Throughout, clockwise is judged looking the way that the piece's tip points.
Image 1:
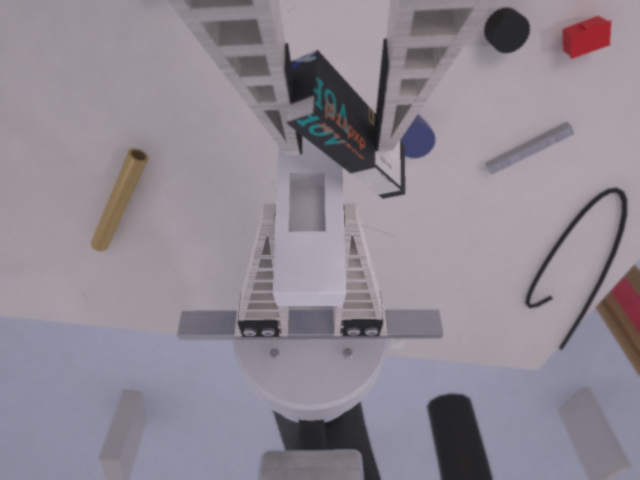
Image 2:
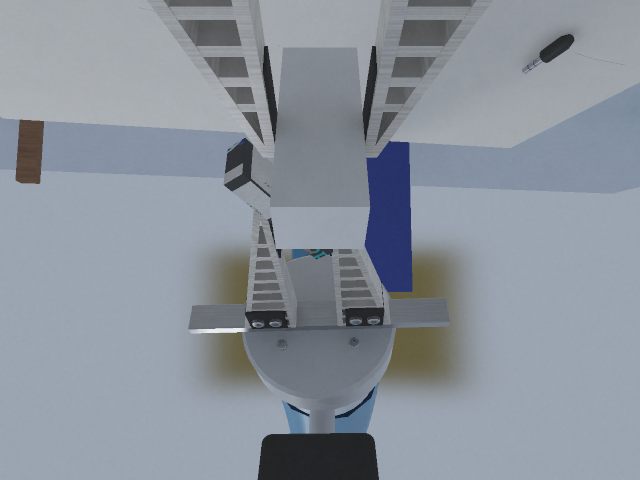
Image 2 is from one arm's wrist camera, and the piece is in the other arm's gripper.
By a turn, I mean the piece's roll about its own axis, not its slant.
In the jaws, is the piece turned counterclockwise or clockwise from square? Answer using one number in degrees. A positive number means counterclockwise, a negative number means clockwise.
-4

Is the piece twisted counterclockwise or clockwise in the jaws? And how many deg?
4 deg clockwise
